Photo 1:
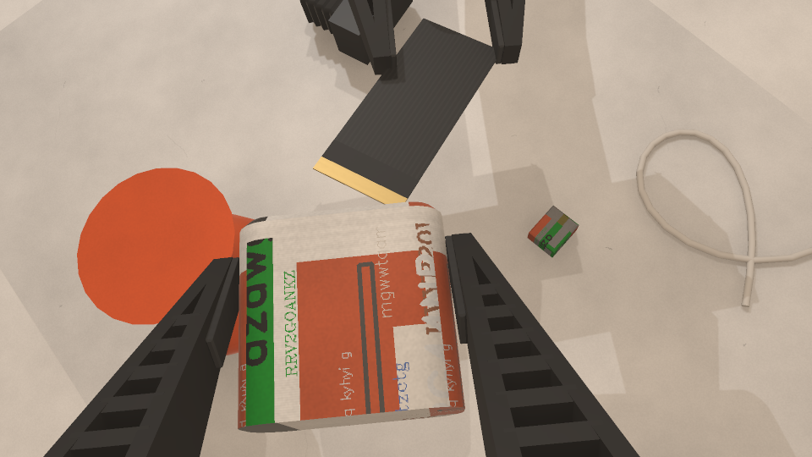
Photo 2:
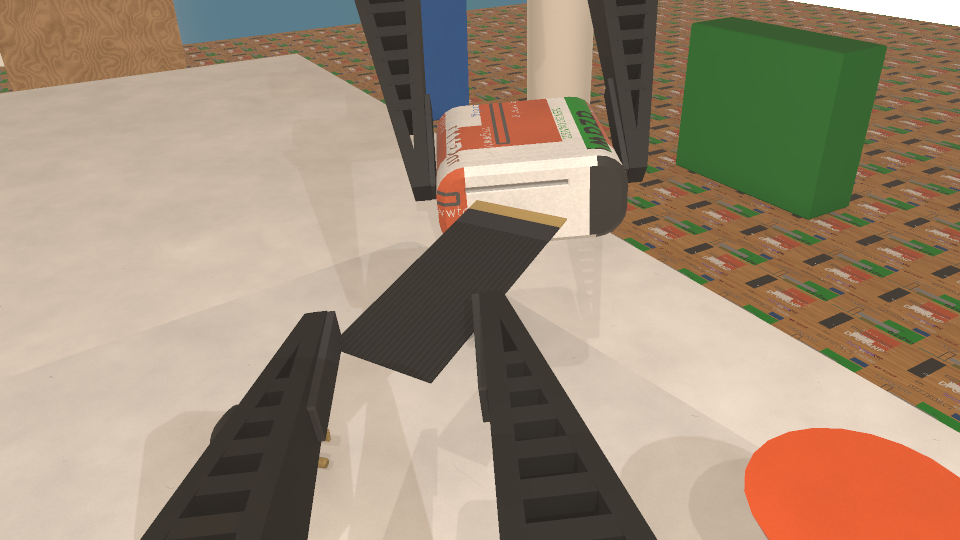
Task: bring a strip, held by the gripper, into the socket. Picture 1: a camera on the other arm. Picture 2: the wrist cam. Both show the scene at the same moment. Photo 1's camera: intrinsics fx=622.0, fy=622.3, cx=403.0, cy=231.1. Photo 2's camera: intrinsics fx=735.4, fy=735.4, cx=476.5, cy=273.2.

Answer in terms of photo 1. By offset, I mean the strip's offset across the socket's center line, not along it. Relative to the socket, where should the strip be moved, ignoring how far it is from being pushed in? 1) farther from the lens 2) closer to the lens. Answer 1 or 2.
2
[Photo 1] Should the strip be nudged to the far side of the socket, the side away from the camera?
No
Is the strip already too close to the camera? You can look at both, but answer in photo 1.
No
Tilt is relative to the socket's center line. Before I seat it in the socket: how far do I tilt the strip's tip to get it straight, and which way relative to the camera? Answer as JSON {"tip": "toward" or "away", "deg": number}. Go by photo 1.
{"tip": "away", "deg": 3.1}
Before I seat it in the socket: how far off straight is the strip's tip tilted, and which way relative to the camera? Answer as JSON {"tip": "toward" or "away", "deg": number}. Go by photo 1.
{"tip": "toward", "deg": 3.1}
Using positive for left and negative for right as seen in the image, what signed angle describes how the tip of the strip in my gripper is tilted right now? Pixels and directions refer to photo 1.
34.6°
